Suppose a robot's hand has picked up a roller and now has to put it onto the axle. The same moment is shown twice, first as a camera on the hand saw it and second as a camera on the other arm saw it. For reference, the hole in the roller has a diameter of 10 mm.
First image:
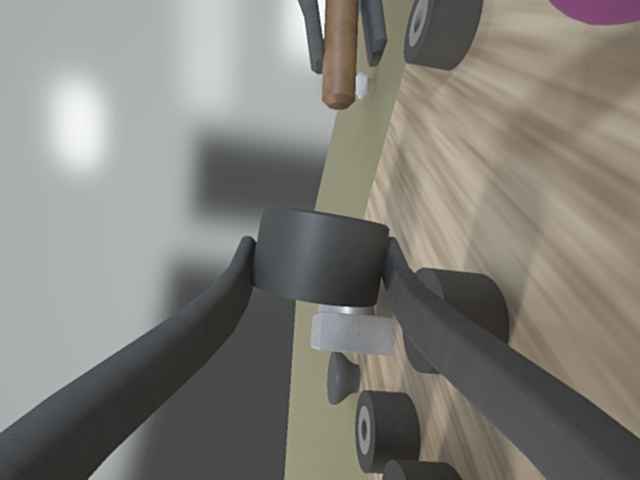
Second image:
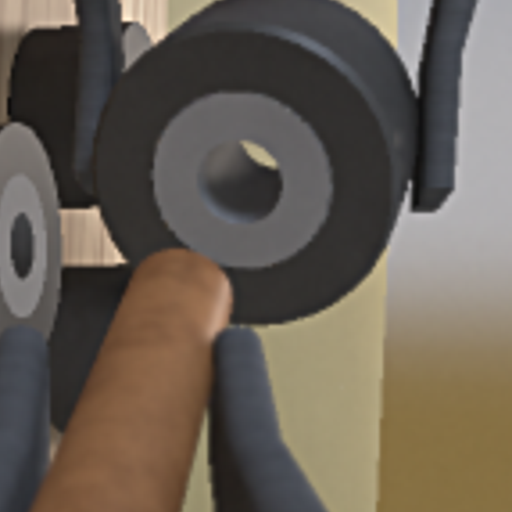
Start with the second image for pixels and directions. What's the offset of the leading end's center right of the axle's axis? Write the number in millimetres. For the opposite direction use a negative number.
2.3

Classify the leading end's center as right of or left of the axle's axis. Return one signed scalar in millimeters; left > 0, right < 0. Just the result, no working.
-2.3

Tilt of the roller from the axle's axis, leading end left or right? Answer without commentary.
Left

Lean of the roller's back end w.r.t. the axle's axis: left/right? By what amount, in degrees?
Right, 7 degrees
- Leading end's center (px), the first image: (326,216)
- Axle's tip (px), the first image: (338,106)
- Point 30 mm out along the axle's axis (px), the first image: (334,211)
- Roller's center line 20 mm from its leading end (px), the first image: (314,284)
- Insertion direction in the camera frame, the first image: [0.03, -1.00, -0.02]
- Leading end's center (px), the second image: (239,183)
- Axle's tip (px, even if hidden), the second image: (182,289)
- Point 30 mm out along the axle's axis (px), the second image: (218,184)
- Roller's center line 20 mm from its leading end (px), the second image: (274,134)
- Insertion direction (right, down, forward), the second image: [-0.17, 0.42, -0.89]
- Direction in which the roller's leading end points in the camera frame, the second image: [-0.30, 0.40, -0.87]
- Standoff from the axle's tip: 31.3 mm
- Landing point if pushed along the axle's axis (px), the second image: (207,293)
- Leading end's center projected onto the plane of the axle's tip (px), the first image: (330,106)

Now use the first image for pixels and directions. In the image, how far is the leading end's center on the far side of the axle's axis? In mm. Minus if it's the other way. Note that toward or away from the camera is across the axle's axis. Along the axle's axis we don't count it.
0.1

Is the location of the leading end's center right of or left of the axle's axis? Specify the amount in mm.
Left, 2.3 mm
